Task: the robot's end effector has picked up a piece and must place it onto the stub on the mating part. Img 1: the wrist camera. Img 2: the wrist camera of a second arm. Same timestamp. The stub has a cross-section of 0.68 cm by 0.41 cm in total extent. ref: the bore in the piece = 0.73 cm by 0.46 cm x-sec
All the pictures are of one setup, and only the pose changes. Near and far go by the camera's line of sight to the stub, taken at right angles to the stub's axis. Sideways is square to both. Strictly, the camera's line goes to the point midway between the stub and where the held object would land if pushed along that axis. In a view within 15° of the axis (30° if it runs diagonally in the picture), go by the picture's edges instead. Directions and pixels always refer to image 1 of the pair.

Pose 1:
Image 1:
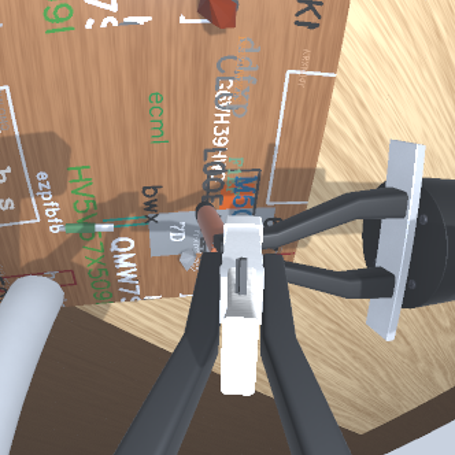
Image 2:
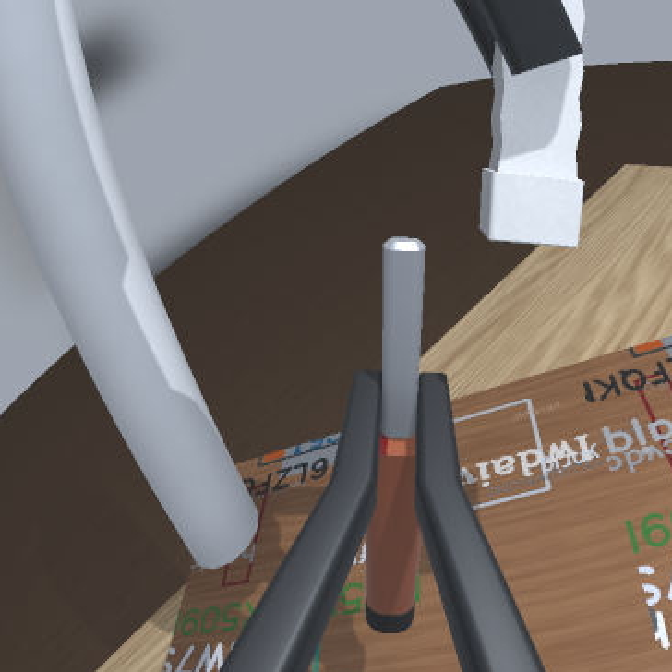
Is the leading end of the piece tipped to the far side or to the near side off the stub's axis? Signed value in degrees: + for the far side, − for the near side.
6
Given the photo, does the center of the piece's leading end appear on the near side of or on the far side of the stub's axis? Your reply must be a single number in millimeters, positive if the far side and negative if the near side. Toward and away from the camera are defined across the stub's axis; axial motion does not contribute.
-17.7
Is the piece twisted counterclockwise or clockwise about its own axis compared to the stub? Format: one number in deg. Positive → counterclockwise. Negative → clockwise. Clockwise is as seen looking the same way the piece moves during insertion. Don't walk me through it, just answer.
0
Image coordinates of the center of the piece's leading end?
(243, 236)
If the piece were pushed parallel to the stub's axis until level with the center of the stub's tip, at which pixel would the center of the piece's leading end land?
(242, 235)
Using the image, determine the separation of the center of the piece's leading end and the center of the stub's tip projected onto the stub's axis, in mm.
1.3 mm

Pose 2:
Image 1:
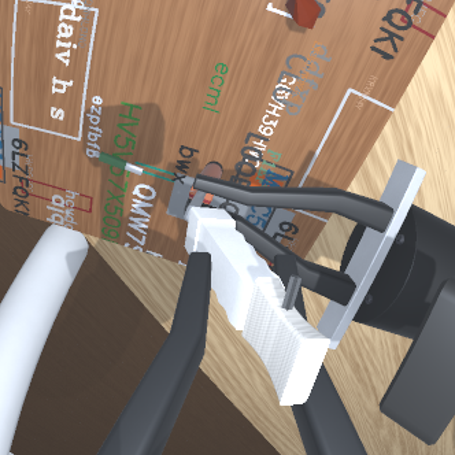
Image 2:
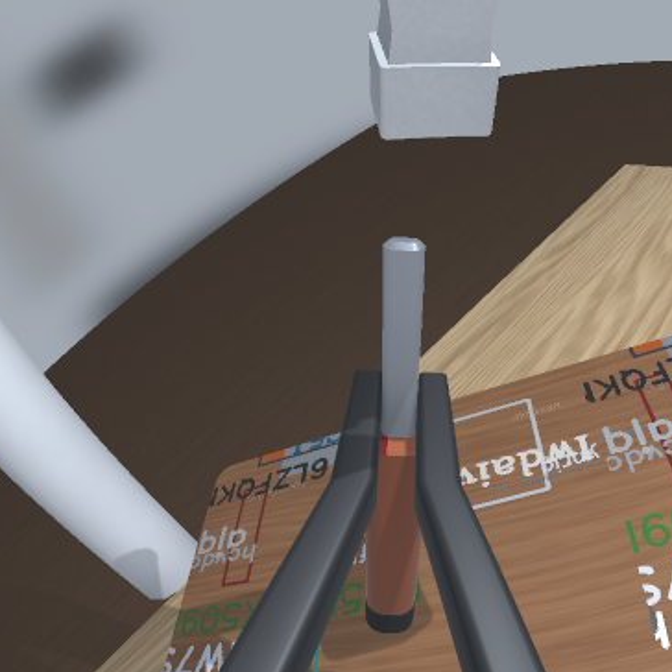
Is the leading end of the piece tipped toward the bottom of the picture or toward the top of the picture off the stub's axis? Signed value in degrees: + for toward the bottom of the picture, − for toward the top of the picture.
-6
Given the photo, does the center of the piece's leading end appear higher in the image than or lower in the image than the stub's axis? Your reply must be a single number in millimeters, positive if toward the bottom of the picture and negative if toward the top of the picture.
-0.6
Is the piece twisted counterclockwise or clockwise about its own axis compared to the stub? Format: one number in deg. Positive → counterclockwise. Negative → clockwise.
10
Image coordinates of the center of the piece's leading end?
(204, 228)
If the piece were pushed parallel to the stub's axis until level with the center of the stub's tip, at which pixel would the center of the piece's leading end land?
(210, 213)
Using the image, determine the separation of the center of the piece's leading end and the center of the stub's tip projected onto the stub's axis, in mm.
21.6 mm

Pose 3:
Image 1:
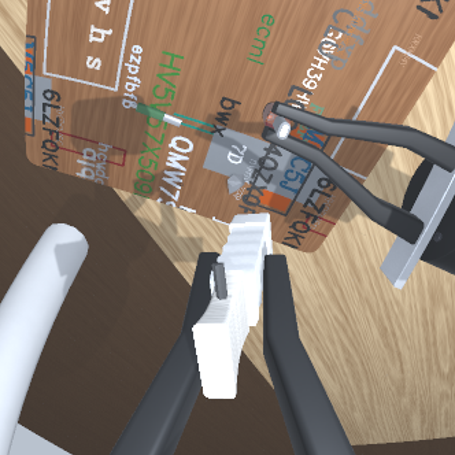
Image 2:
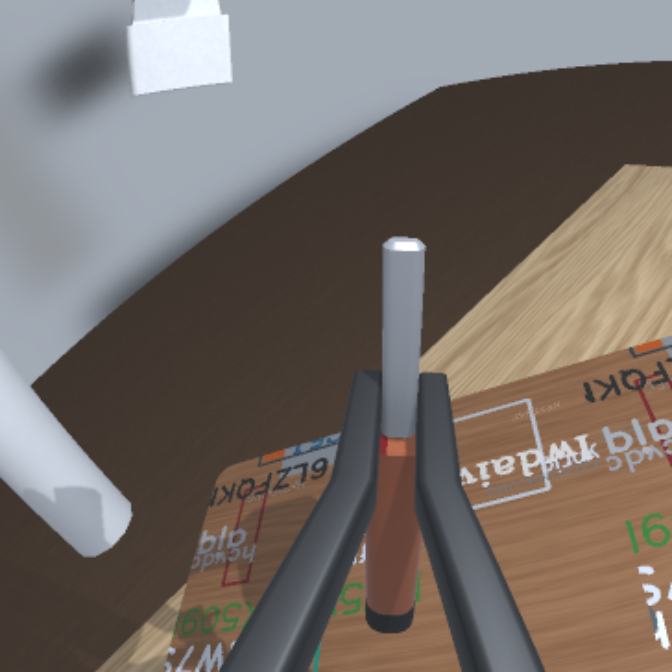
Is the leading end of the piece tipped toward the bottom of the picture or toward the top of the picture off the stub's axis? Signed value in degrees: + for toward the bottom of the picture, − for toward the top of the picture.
2
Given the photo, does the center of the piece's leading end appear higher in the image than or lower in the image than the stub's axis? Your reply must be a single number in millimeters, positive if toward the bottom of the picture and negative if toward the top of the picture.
31.8
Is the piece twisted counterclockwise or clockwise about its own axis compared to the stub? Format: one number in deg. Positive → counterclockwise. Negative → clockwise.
27
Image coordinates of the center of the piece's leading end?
(253, 234)
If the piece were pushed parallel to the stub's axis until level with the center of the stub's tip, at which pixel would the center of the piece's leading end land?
(254, 211)
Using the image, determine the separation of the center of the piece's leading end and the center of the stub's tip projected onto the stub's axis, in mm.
26.4 mm
